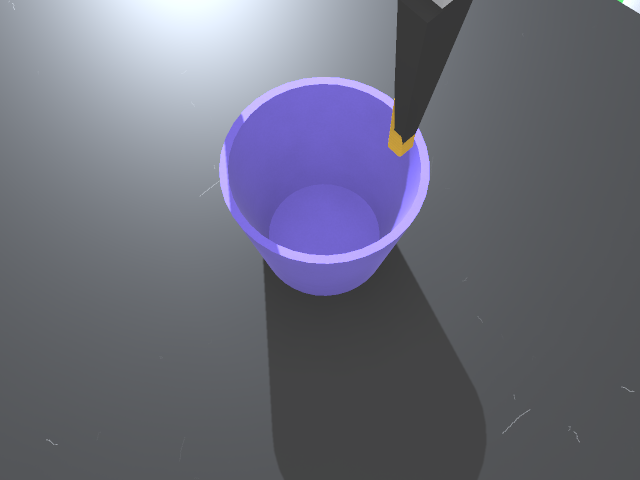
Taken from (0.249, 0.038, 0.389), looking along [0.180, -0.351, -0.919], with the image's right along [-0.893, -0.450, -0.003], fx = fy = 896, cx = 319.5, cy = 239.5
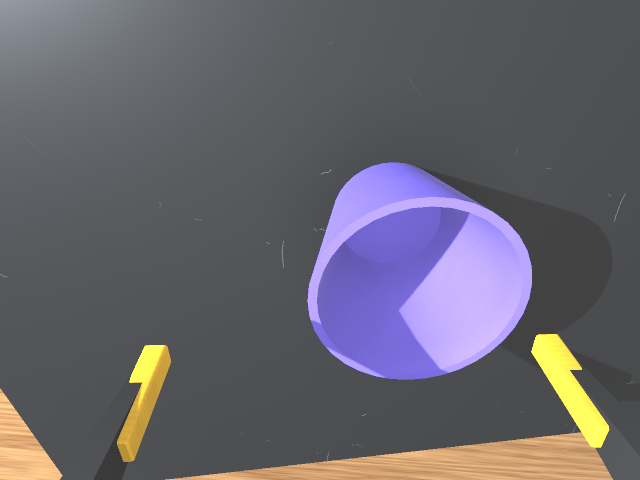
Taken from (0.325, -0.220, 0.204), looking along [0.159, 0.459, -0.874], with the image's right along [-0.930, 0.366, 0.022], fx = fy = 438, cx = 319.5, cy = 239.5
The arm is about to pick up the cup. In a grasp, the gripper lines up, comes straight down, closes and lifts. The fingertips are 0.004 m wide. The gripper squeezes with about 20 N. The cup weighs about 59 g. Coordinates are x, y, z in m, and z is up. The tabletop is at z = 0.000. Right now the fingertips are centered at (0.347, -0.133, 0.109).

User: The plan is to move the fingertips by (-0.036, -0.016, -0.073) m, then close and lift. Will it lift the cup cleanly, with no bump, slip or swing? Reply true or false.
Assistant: false
